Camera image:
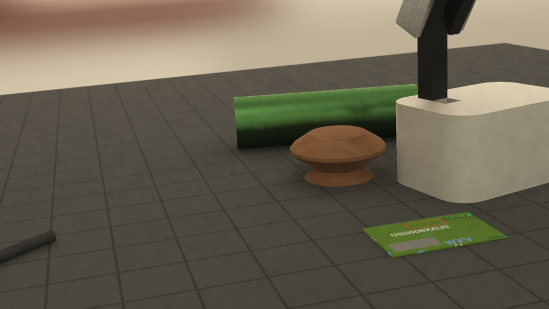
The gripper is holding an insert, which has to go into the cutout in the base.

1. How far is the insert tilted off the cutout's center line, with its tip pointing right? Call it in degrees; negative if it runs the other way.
0
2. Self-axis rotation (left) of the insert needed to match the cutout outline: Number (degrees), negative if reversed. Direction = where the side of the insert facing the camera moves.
1
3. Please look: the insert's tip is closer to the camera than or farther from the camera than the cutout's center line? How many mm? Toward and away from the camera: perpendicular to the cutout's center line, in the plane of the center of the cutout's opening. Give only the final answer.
2.9 mm closer
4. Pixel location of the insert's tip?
(432, 97)
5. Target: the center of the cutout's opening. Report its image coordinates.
(446, 100)
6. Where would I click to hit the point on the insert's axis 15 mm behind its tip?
(432, 64)
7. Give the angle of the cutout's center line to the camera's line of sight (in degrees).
78
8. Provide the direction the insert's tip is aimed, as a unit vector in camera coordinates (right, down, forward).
[0.07, 0.96, 0.26]
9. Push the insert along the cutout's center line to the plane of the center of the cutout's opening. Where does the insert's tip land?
(432, 102)
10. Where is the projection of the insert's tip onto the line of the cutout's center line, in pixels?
(446, 96)
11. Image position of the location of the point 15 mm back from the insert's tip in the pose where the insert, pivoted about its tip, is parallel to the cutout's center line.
(432, 64)
